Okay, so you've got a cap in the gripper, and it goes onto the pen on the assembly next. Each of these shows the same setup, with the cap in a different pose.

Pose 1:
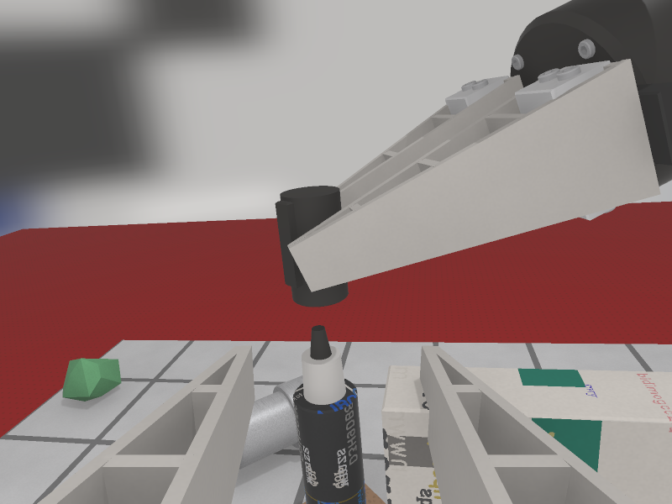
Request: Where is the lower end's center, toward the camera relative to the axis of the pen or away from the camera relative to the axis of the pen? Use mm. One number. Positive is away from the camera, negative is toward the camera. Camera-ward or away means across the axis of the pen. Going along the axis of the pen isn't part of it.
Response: 3
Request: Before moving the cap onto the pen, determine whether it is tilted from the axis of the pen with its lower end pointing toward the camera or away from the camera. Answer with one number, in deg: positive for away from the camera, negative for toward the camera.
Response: 1
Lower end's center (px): (320, 295)
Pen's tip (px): (318, 328)

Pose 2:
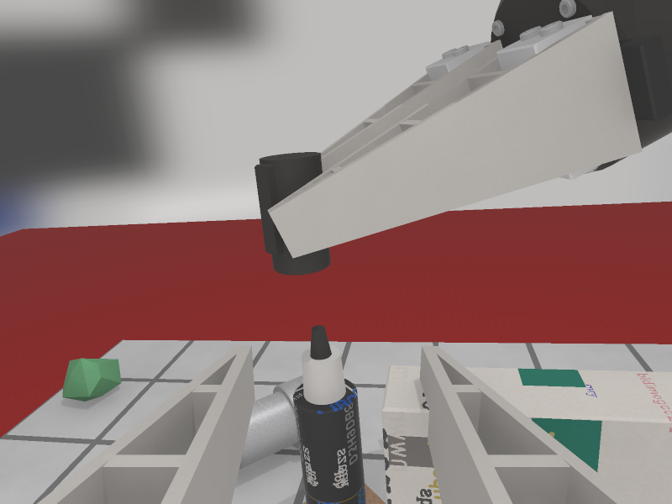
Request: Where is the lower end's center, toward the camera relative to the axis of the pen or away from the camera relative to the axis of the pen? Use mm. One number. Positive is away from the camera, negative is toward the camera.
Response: 2
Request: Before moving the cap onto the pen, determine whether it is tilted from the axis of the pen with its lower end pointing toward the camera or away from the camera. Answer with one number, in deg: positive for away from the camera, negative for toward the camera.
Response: 0
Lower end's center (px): (302, 265)
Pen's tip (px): (318, 328)

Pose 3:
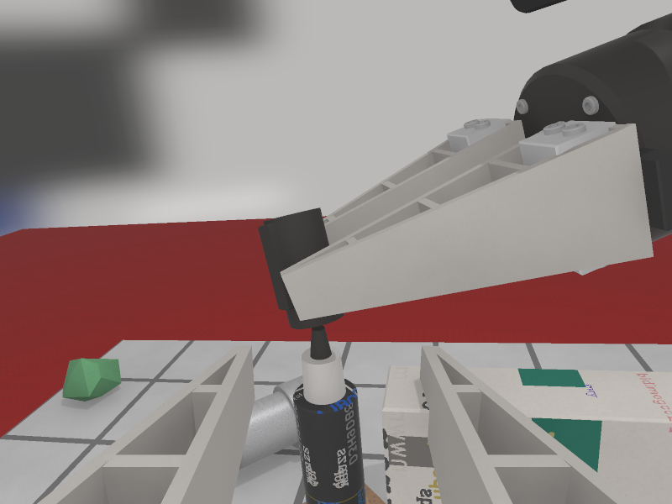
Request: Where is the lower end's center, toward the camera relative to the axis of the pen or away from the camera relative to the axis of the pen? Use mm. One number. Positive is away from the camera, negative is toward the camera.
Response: -2
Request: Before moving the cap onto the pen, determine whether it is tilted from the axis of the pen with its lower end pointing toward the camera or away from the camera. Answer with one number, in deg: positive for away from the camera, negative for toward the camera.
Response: -11
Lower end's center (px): (317, 319)
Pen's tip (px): (318, 328)

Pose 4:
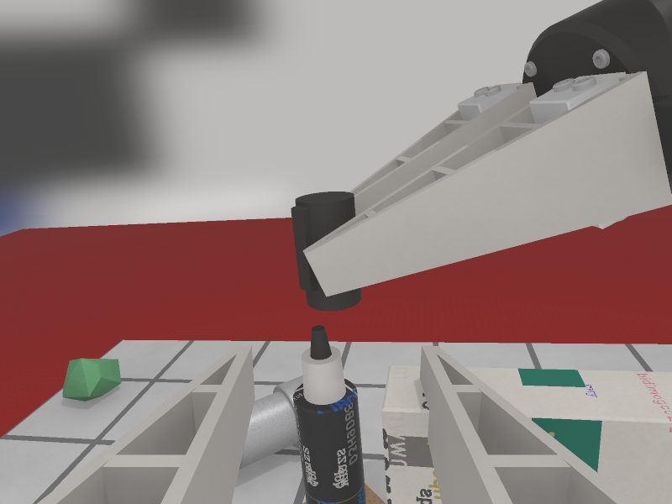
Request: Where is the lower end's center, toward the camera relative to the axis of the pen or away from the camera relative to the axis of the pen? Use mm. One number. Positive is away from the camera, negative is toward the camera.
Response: 4
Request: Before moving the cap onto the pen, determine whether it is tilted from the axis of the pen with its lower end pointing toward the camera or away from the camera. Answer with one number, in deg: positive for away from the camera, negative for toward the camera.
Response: 0
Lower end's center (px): (334, 300)
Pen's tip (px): (318, 328)

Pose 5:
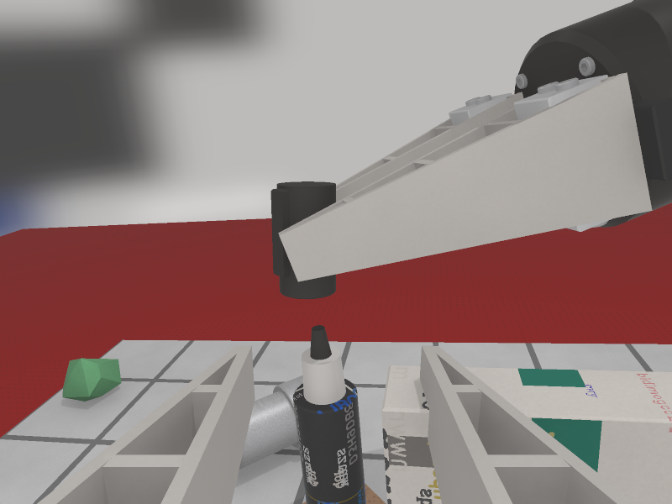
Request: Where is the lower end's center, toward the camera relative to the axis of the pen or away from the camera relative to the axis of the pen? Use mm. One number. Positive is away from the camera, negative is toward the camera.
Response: 3
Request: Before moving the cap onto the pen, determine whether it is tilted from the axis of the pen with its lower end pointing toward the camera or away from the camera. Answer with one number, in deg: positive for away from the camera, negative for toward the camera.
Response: -4
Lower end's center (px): (307, 290)
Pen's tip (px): (318, 328)

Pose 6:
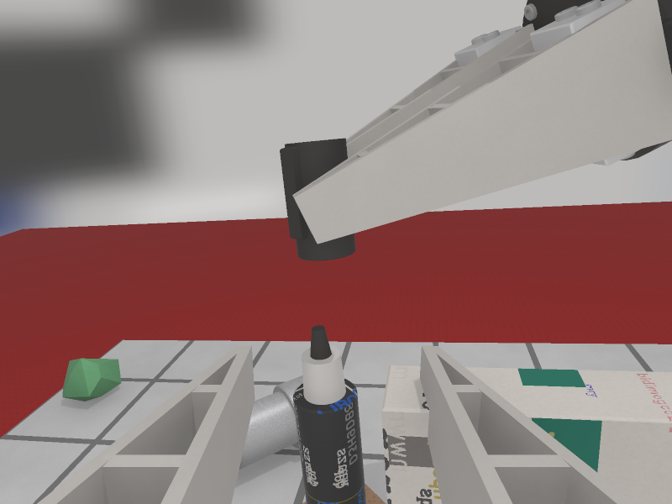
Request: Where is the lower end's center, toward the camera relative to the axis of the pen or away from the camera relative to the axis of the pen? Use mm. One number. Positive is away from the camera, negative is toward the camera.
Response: 1
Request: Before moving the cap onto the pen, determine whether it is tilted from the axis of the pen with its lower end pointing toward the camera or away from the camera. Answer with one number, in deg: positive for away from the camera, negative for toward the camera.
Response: -4
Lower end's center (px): (326, 253)
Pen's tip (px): (318, 328)

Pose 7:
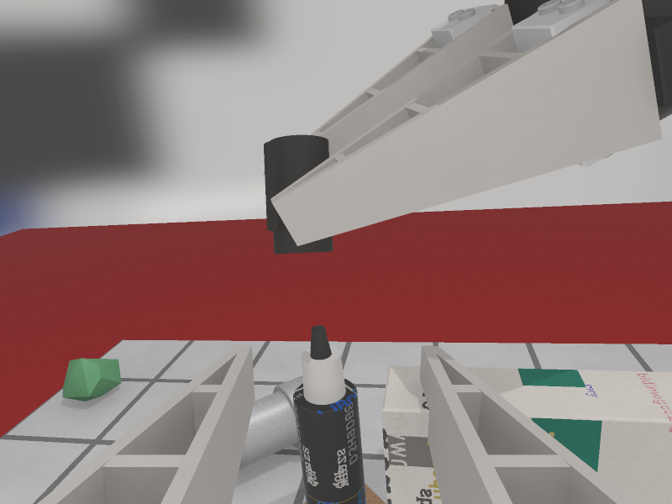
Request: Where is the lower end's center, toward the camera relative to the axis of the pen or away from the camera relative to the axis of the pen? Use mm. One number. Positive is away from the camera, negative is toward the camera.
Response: 0
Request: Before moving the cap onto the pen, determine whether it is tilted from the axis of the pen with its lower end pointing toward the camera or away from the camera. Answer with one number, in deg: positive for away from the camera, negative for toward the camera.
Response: -17
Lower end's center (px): (303, 252)
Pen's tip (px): (318, 328)
